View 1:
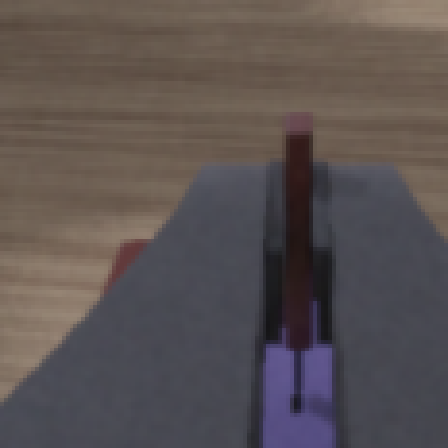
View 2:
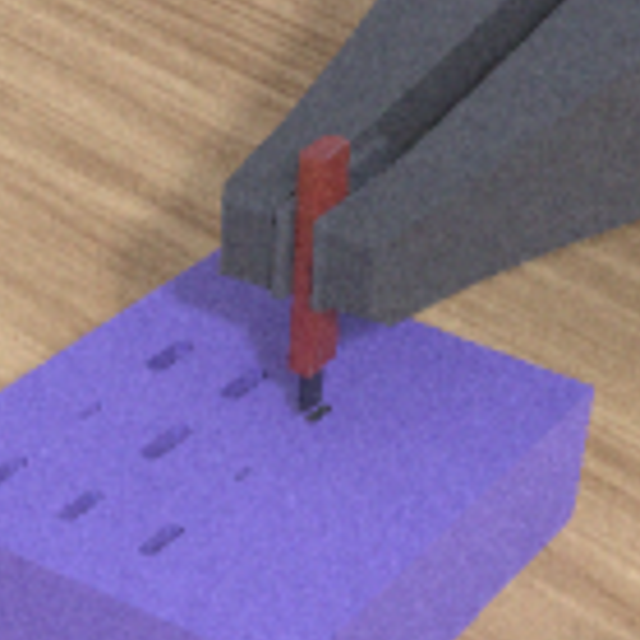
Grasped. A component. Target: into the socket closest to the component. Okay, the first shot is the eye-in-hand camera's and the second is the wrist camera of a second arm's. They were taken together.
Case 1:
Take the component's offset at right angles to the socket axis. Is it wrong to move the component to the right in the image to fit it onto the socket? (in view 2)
No
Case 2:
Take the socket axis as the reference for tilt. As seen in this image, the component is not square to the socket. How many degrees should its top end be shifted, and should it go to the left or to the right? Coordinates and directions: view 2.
2 degrees, to the right
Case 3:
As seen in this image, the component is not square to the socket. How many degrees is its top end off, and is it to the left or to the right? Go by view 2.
2 degrees, to the left
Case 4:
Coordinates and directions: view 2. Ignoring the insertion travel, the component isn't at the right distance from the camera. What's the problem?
It's too close to the camera.
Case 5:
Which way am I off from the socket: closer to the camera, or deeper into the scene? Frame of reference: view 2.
Closer to the camera.
